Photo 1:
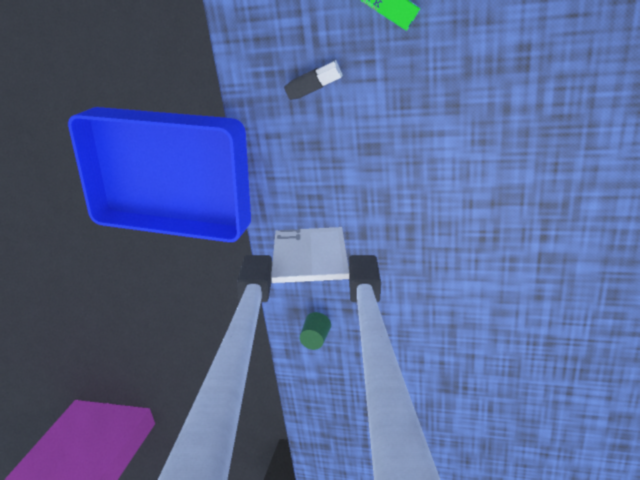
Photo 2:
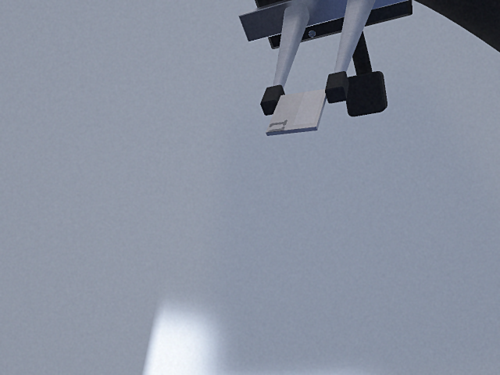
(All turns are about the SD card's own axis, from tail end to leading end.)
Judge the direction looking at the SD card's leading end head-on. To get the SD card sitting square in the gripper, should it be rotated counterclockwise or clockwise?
counterclockwise
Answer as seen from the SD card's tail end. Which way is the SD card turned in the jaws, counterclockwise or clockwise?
counterclockwise
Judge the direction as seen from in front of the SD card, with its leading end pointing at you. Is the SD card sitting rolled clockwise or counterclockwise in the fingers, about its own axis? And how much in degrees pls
clockwise, 2.0°
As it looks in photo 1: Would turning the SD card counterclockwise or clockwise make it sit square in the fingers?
clockwise
